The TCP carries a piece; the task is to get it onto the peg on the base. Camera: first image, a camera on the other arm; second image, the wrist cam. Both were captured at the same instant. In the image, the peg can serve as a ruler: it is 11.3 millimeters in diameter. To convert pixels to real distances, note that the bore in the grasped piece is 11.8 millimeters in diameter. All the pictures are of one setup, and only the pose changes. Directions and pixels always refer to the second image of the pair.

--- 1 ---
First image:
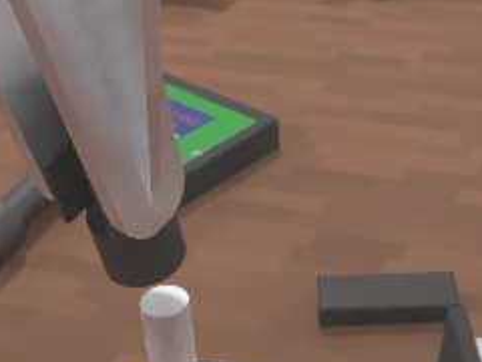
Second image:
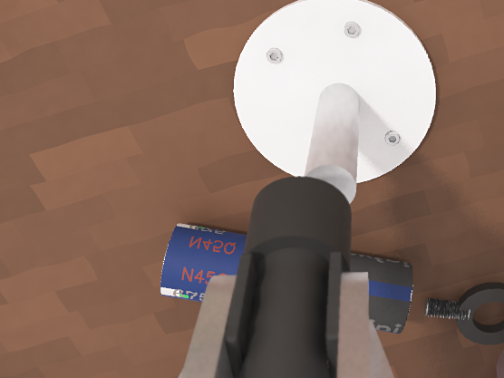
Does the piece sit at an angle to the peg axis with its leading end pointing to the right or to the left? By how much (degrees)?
left, 3°
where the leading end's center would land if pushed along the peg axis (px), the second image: [306, 186]
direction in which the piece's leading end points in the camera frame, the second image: [-0.03, -0.60, 0.80]

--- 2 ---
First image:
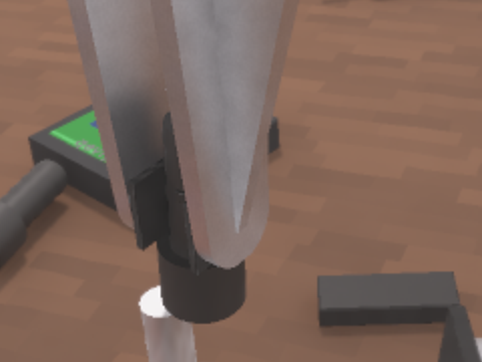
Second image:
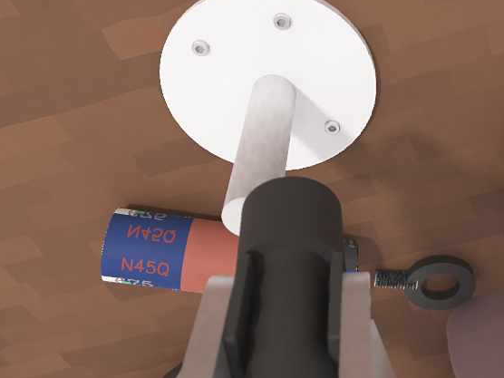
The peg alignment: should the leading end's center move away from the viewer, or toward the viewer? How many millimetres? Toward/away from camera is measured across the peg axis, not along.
away, 5.8 mm
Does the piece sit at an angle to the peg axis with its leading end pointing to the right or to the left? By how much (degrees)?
left, 4°
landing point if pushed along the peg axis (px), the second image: [293, 202]
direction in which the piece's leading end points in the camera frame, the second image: [-0.11, -0.60, 0.79]

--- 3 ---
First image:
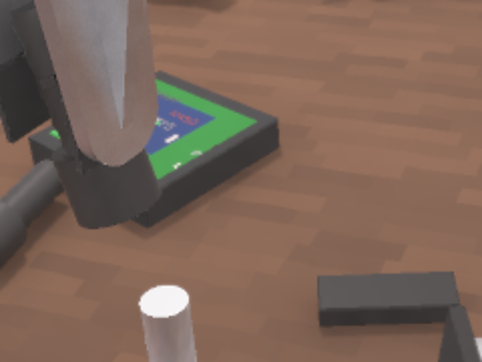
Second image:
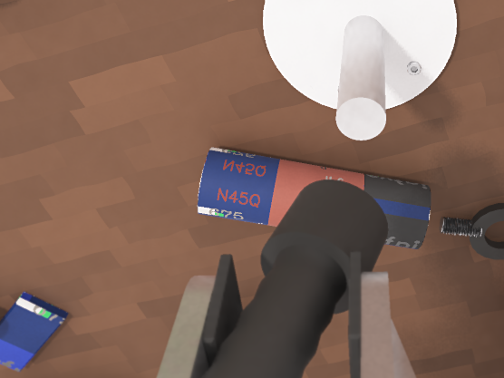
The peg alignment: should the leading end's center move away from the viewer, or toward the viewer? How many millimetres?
toward, 5.8 mm
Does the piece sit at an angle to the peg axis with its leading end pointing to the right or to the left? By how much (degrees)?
right, 17°
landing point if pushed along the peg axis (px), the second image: [346, 140]
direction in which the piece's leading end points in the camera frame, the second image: [0.28, -0.53, 0.80]

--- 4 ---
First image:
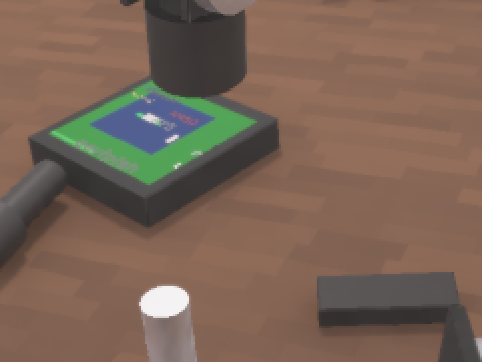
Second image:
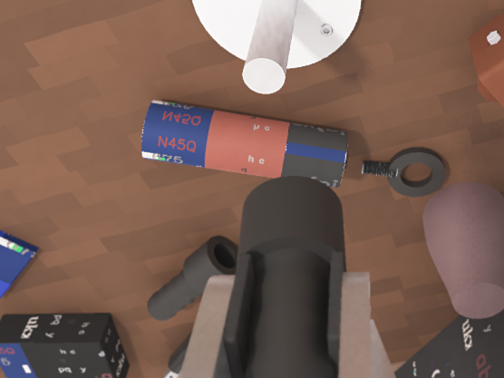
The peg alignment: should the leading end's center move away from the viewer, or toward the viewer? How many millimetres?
away, 8.8 mm
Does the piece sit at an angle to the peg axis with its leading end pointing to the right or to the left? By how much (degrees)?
left, 4°
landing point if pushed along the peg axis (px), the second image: [311, 56]
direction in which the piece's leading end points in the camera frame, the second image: [-0.10, -0.61, 0.78]

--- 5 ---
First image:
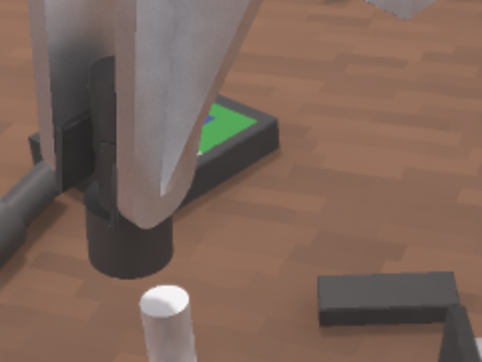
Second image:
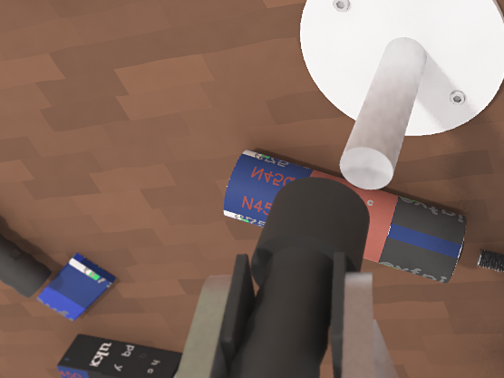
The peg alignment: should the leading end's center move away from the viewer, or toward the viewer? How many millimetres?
toward, 4.0 mm
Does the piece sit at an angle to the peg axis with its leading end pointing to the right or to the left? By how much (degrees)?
left, 4°
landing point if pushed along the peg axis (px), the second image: [337, 173]
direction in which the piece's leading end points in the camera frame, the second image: [0.11, -0.58, 0.81]

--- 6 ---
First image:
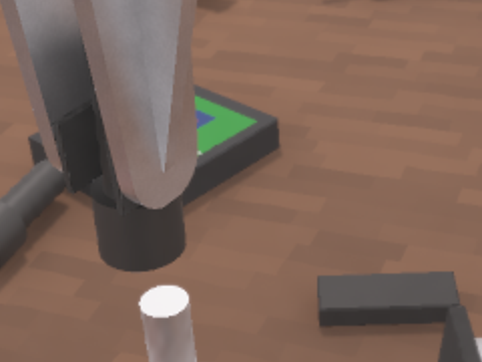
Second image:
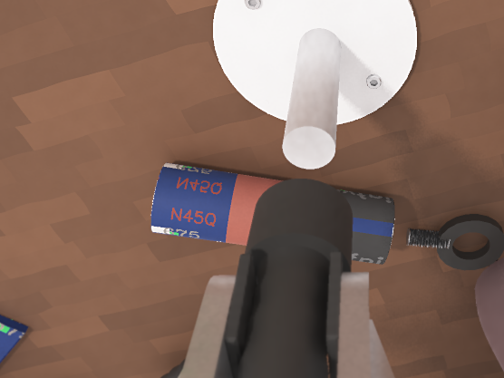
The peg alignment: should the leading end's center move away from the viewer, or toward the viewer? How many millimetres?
toward, 3.8 mm
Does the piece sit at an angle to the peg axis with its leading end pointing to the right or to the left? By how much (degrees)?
right, 1°
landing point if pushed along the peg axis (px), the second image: [309, 162]
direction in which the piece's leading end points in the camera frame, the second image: [-0.02, -0.55, 0.84]
